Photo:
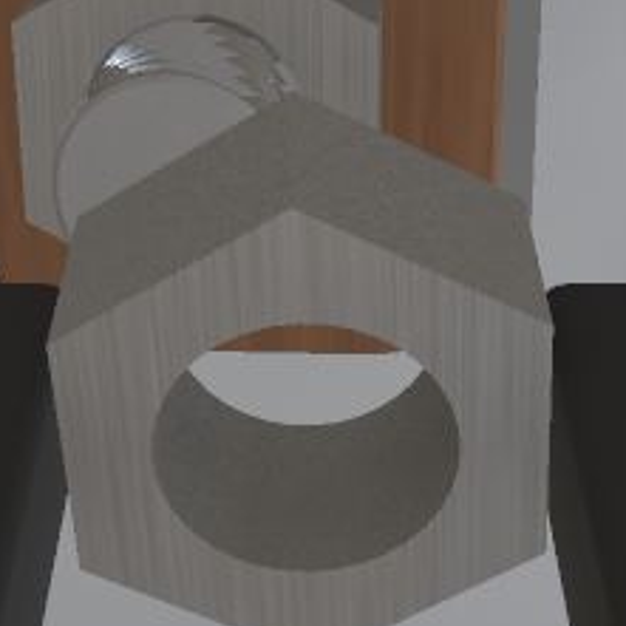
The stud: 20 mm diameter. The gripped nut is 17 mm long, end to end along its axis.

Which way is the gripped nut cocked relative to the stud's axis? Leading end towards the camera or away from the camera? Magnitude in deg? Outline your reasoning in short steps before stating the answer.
Leading end at [305, 314]
10 mm back along its center line: [305, 392]
If it were straight, that would be at [296, 373]
The difference has a component of 16.2 px away from the camera
At about 12.96 px/mm, that's 16.2 / 12.96 = 1.2 mm
Its back end leans asin(1.2 / 10) = 7° that way, so its leading end points towards the camera
=> Towards, 7°
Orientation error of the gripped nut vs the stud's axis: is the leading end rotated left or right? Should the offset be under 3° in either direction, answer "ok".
Left
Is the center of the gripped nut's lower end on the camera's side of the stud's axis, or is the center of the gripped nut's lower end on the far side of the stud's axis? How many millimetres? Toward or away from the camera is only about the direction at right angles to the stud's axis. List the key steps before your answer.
Leading end at [305, 314], stud at [170, 192]
Gap along the axis ≈ 10.9 mm
Pushed straight on, it lands at [314, 259]
Its miss has a component of 26.3 px away from the camera
Scale that way ≈ 11.6 px/mm
Offset = 26.3 / 11.6 = 2.3 mm
=> Far side, 2.3 mm
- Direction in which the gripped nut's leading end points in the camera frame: [0.00, -0.51, 0.86]
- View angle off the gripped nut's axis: 33°
